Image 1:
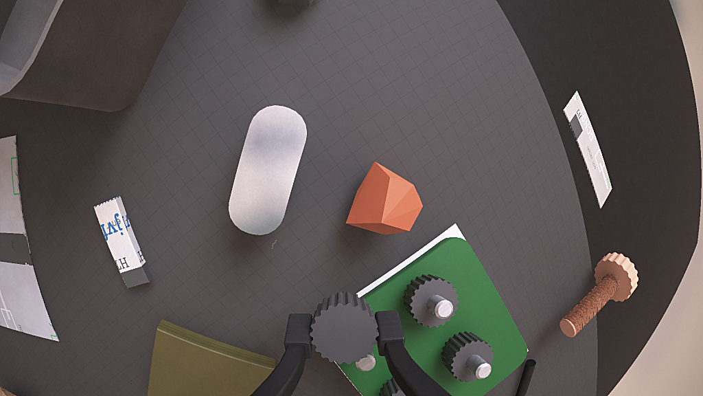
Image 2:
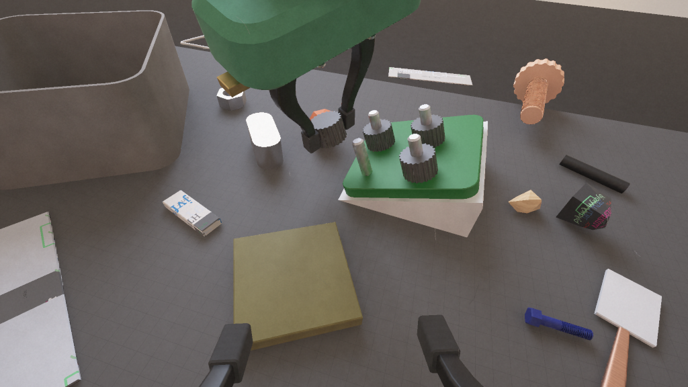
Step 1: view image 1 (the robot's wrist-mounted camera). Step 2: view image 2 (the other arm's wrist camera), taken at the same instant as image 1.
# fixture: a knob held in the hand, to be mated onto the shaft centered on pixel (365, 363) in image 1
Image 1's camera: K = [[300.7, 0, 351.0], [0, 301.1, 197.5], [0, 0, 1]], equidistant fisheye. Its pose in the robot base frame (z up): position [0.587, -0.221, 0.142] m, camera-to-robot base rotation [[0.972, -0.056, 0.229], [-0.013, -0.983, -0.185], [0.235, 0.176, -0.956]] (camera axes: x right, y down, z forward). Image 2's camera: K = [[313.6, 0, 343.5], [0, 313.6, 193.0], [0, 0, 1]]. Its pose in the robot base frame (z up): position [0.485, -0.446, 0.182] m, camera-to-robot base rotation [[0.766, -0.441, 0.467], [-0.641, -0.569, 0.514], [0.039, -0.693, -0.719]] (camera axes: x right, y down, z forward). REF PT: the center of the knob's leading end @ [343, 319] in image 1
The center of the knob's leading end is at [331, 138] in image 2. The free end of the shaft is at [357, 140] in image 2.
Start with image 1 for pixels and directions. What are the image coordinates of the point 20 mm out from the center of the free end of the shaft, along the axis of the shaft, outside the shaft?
[370, 384]
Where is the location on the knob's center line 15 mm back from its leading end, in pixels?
[344, 333]
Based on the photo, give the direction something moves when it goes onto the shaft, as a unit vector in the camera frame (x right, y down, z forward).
[-0.05, 0.12, 0.99]
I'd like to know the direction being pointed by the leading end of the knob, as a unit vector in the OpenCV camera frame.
[-0.04, 0.06, 1.00]
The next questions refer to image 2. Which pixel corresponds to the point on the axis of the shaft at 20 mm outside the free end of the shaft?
[349, 116]
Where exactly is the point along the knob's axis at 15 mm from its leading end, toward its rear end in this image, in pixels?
[325, 121]
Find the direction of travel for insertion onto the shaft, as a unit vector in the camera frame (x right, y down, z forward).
[0.29, 0.74, 0.60]
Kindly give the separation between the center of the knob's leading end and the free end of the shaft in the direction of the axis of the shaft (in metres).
0.0009 m
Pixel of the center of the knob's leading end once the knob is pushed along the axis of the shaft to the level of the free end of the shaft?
[331, 139]
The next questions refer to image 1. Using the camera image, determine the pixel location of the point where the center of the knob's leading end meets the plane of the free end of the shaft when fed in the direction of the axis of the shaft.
[343, 319]
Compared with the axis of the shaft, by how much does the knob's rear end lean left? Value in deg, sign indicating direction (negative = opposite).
1.0
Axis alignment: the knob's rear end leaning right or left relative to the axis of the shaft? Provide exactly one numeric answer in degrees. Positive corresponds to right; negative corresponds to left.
-1.0
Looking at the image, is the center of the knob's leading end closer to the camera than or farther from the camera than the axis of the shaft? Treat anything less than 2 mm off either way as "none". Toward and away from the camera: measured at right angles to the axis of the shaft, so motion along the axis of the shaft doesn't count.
closer
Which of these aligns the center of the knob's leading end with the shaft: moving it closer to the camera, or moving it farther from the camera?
farther
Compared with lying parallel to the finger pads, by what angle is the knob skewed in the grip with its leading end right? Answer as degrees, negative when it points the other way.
0.0
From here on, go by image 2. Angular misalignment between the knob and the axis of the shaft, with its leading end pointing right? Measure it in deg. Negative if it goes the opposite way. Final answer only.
-1.1
